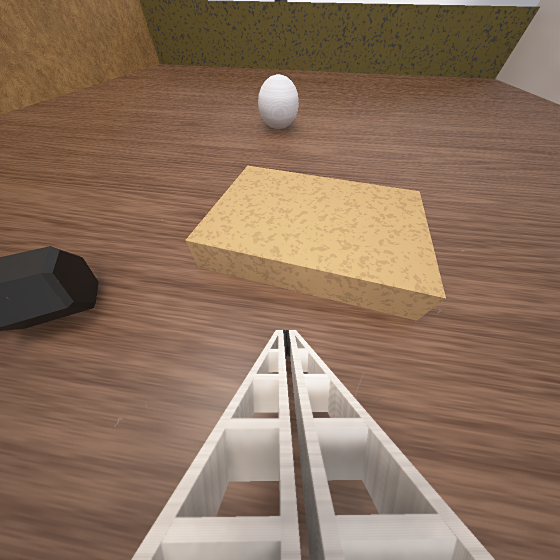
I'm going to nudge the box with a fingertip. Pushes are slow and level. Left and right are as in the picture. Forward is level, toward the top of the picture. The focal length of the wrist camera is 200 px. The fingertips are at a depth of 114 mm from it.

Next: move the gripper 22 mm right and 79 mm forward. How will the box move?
It slides along with almost no turn.
